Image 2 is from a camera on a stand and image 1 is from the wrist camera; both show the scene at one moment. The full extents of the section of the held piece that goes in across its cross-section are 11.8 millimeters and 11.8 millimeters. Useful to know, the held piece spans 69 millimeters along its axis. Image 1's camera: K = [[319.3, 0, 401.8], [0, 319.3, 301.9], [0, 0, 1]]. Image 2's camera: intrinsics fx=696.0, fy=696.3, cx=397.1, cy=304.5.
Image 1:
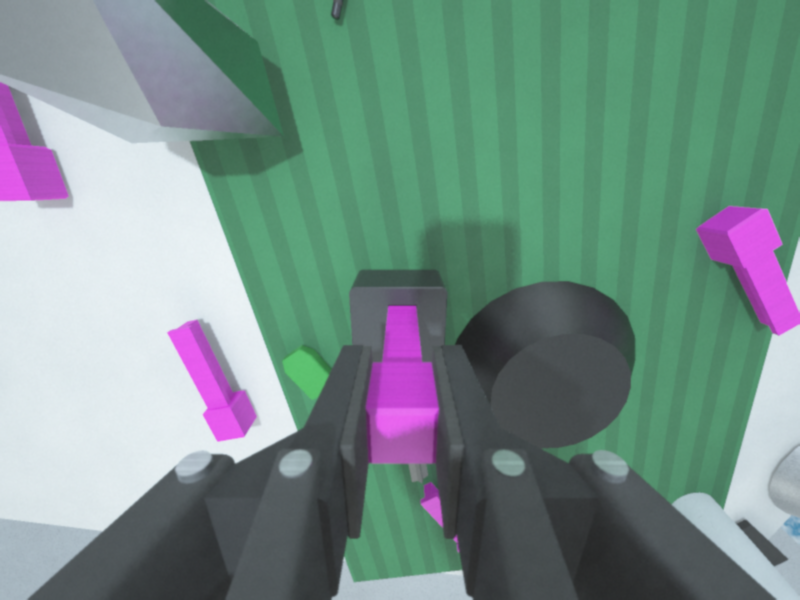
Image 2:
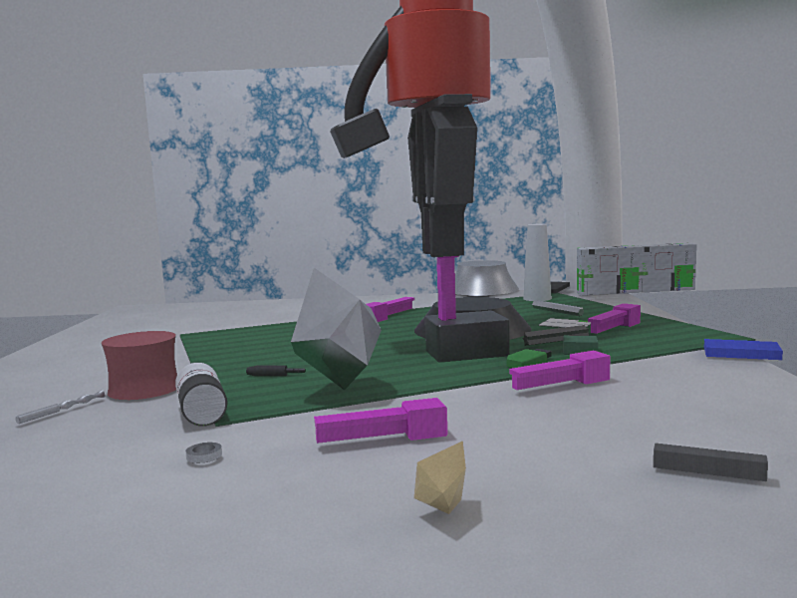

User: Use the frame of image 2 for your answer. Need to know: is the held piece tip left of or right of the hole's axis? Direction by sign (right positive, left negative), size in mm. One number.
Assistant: 0
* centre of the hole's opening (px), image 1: (402, 318)
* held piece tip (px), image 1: (402, 318)
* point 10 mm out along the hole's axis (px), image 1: (402, 328)
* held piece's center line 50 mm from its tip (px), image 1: (402, 389)
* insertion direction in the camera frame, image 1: [0.00, -0.36, 0.93]
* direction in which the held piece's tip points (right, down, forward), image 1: [0.00, -0.36, 0.93]
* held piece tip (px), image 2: (447, 318)
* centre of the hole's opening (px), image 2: (447, 318)
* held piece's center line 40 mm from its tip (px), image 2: (446, 267)
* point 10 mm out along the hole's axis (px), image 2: (447, 305)
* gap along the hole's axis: 0 mm
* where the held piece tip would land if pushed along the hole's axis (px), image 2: (447, 318)
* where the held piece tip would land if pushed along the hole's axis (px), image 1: (402, 318)
